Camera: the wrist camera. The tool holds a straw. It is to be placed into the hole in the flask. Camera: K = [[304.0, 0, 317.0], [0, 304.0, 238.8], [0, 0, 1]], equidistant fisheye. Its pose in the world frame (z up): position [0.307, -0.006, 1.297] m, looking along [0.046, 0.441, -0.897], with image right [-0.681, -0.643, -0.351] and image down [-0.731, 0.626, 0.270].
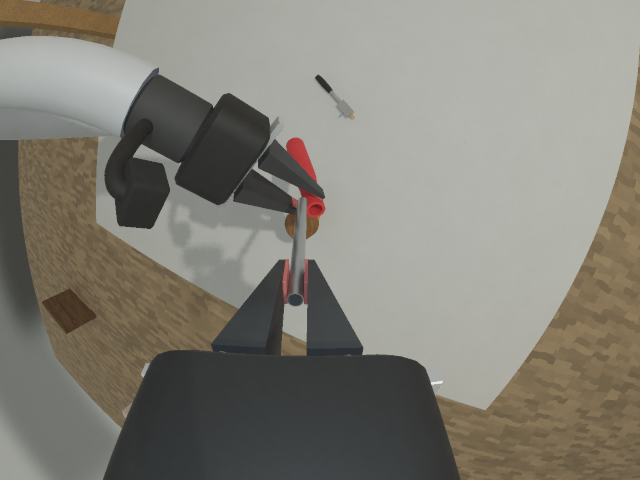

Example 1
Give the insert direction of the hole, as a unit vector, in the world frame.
[0.68, 0.00, -0.74]
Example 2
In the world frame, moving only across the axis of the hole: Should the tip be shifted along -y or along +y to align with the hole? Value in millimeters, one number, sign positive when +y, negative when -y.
11
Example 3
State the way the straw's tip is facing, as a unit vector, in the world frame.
[0.39, 0.11, -0.91]
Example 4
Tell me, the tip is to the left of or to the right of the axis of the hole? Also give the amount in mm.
9 mm left
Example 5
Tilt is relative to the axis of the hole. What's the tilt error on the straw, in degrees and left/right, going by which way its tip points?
6° right
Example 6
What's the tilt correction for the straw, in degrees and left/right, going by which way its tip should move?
6° left
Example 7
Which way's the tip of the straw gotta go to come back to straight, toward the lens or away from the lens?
Toward
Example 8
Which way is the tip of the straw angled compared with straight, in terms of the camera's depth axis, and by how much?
Away from the camera, 19°
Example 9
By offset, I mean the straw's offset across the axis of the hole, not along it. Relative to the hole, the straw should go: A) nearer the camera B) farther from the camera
B
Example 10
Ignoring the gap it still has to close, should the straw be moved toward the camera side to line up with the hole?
No
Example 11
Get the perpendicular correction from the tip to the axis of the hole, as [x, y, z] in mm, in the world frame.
[-21.2, 10.6, -19.5]
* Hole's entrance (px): (315, 209)
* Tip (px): (302, 201)
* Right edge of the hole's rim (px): (322, 207)
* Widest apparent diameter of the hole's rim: 14 px
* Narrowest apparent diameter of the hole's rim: 11 px
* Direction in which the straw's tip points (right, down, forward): [-0.02, -0.46, 0.89]
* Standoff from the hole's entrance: 19 mm
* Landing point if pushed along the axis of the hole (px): (299, 188)
